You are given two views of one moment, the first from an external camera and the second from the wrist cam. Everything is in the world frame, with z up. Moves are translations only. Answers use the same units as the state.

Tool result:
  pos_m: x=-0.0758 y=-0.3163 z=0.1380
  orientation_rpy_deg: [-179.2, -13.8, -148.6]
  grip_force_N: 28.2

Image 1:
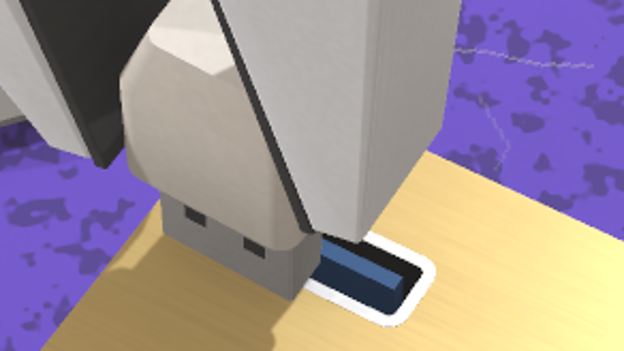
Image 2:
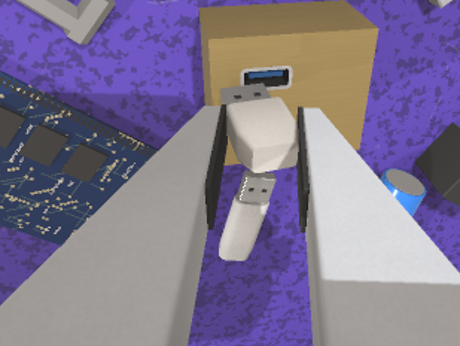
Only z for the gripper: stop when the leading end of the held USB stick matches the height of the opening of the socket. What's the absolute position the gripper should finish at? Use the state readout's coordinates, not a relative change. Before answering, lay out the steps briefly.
Now at x=-0.0758 y=-0.3163 z=0.1380
Move by x=0.0000 y=0.0000 z=-0.0007
x: -0.0758 + 0.0000 = -0.0758
y: -0.3163 + 0.0000 = -0.3163
z: 0.1380 - 0.0007 = 0.1373
Answer: x=-0.0758 y=-0.3163 z=0.1373
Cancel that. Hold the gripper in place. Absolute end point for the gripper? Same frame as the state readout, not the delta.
x=-0.0758 y=-0.3163 z=0.1380
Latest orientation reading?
[-179.2, -13.8, -148.6]
